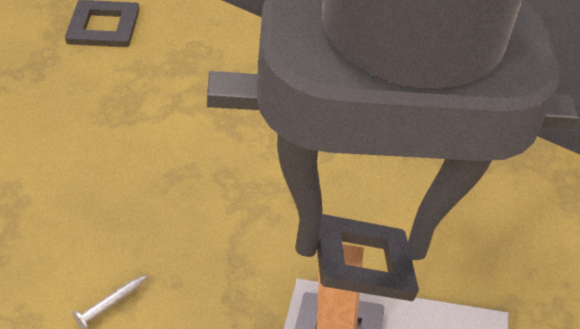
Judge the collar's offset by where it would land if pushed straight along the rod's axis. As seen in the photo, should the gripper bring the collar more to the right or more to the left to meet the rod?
It should bring it more to the left.
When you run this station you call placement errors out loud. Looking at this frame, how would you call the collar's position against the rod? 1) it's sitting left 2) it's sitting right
2
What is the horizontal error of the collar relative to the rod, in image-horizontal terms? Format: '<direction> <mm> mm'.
right 8.0 mm
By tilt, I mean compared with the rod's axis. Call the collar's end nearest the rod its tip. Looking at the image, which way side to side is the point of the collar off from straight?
Left
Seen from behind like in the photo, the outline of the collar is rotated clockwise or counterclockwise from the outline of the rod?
counterclockwise
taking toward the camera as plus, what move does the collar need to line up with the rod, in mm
-6.4 mm
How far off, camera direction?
6.4 mm too close to the camera.
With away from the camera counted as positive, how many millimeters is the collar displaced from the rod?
-6.4 mm
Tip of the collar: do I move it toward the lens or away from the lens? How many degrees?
Away from the lens, 15°
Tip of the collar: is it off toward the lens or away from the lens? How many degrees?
Toward the lens, 15°
